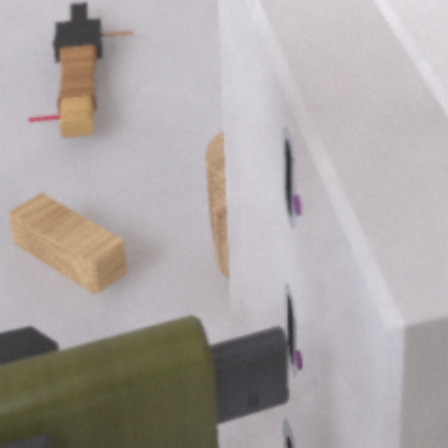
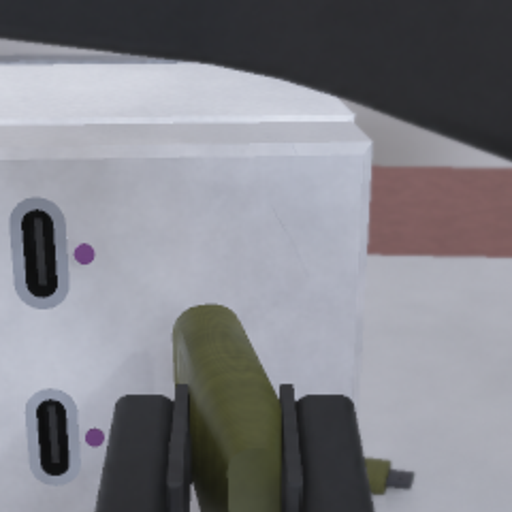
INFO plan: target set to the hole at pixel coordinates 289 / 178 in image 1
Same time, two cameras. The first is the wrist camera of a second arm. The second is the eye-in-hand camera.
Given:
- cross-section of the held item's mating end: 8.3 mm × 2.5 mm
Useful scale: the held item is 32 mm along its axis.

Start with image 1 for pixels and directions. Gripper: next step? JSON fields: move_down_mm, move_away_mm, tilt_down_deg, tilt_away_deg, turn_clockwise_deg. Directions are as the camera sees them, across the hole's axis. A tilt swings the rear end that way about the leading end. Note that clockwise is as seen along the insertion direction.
{"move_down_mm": -16.6, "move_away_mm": 5.5, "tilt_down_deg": -3, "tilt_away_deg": 4, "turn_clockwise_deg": 2}

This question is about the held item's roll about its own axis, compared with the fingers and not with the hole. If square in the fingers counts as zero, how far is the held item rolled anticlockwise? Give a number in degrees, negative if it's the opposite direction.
+1.5
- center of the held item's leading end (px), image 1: [285, 364]
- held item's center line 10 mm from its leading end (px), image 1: [173, 396]
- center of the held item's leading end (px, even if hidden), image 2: [198, 348]
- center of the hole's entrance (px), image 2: [39, 254]
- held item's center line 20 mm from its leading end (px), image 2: [229, 433]
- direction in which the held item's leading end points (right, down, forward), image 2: [-0.16, -0.41, 0.90]
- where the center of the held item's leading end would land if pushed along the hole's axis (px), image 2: [196, 335]
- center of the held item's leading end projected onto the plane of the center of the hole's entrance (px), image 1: [327, 354]

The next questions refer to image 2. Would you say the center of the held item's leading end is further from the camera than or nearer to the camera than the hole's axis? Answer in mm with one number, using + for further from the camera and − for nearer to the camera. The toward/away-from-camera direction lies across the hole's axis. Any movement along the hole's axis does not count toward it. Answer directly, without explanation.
+7.1

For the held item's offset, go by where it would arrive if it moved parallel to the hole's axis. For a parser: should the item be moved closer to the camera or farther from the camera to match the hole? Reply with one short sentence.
It should be moved closer to the camera.
